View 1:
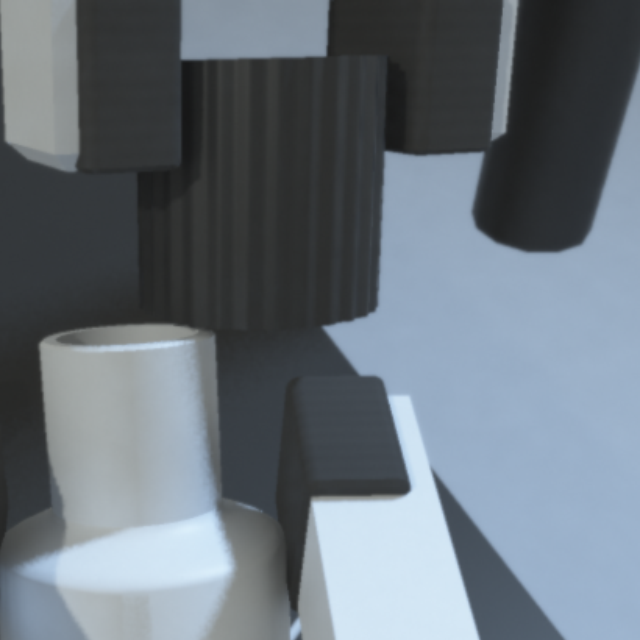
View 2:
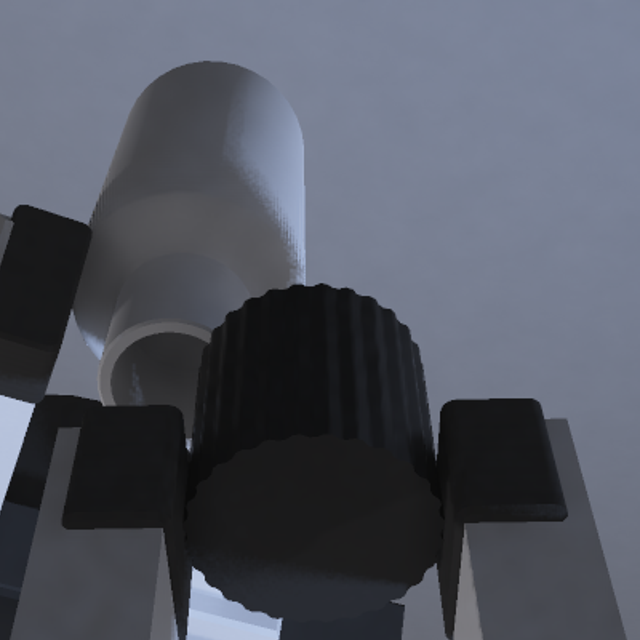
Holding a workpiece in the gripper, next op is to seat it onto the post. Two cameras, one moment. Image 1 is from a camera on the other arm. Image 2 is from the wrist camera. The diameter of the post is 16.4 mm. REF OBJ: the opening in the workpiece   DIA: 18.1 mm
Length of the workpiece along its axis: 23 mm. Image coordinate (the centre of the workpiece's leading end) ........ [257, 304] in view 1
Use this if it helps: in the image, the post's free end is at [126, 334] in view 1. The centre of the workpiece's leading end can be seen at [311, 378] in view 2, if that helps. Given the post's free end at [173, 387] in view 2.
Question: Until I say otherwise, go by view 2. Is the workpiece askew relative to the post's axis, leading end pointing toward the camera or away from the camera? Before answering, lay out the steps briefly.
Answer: If it were straight, the workpiece would be seen about 31° from end-on
It's seen about 37° from end-on
Its rear end leans 37 - 31 = 6° away from the camera, so its leading end points toward the camera
Answer: toward

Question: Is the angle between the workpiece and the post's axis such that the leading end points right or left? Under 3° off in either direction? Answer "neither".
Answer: neither

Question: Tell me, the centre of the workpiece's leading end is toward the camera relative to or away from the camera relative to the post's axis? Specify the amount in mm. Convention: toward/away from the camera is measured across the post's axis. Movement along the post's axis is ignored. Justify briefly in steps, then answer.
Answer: View 2: leading end at [311, 378], post at [173, 387]
View 1: leading end at [257, 304], post at [126, 334]
Let g be the gap along the axis, d the offset away from view 2's camera, and s the offset to the right in view 2
s ≈ 14.4 mm
In view 2 it looks -3.4 mm out along the axis: 0.53 g + 0.85 d - 0.09 s = -3.4
In view 1 it looks 2.2 mm out along the axis: 0.99 g - 0.12 d + 0.03 s = 2.2
Solving: g = 1.4 mm, d = -3.3 mm
Answer: toward, 3.3 mm

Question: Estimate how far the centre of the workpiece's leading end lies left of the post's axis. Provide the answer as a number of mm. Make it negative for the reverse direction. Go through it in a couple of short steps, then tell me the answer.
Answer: Leading end at [311, 378], post at [173, 387]
Gap along the axis ≈ 1.4 mm
Pushed straight on, it lands at [310, 371]
Its miss has a component of 135.8 px right
Scale that way ≈ 9.44 px/mm
Offset = 135.8 / 9.44 = 14.4 mm
Answer: -14.4

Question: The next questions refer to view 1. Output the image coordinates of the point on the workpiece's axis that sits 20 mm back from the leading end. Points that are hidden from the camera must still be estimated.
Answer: [260, 94]

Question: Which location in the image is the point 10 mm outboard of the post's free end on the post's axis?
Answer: [120, 226]

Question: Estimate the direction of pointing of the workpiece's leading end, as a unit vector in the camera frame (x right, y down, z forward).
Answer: [0.02, 0.95, 0.30]

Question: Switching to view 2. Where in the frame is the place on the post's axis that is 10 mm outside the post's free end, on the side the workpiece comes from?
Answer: [164, 439]

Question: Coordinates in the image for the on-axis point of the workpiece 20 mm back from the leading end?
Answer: [313, 509]

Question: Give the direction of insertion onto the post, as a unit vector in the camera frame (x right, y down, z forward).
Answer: [0.01, -0.55, 0.84]

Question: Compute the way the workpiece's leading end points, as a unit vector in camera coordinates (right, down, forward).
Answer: [0.01, -0.64, 0.77]

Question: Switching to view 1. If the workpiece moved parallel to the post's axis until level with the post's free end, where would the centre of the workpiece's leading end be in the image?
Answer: [257, 318]
